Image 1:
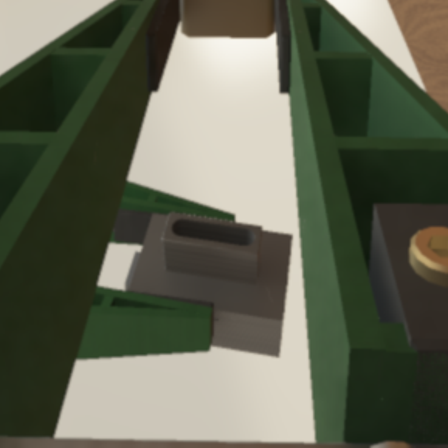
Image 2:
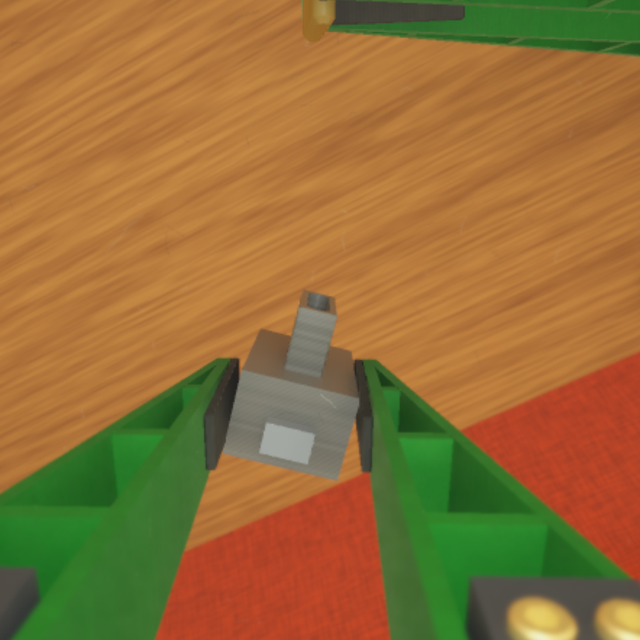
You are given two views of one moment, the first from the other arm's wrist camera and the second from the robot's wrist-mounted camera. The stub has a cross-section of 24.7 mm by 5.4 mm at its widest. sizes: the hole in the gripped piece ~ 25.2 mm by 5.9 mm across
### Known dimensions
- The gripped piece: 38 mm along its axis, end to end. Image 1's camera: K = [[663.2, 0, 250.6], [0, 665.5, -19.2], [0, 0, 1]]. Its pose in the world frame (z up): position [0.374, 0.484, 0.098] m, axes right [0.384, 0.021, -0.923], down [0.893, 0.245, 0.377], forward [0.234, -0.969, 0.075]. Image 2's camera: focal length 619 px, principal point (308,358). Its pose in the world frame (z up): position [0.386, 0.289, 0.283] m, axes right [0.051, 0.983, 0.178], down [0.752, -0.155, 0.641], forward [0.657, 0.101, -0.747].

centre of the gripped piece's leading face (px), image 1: (212,232)
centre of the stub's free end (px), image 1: (227,36)
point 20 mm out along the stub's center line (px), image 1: (227,102)
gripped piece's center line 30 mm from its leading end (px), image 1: (213,288)
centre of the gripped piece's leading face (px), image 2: (318,301)
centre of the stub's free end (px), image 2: (317,33)
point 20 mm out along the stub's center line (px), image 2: (317,122)
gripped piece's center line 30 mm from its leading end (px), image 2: (292,406)
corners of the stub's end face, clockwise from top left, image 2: (317,23), (329,23), (317,41), (307,41)
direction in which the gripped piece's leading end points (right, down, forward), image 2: [0.24, -0.94, -0.25]
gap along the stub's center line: 64.4 mm
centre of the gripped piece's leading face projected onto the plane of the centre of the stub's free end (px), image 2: (321,29)
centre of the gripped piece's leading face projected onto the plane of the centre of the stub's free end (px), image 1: (210,36)

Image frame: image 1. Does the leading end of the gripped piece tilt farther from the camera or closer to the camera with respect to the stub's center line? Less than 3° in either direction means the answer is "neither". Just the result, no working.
closer

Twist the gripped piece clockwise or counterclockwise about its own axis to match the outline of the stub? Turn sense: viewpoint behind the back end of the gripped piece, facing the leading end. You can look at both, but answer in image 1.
clockwise

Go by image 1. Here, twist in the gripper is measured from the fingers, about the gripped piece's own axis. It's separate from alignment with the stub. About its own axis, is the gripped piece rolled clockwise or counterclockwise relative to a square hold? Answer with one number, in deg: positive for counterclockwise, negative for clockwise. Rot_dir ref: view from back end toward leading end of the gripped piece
-0.3

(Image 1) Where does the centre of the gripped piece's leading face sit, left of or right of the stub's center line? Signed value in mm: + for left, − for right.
4.6

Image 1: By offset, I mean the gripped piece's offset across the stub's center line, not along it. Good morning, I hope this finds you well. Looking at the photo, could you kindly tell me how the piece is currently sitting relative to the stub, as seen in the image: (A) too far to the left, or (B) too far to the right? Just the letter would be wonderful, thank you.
A

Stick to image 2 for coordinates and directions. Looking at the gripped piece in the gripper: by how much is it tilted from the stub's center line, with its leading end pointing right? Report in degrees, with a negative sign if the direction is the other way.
13.7

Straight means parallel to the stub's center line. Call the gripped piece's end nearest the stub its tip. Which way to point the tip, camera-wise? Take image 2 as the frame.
Toward the camera.

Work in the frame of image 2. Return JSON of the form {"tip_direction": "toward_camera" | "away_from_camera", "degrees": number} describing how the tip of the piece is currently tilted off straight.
{"tip_direction": "away_from_camera", "degrees": 2.7}
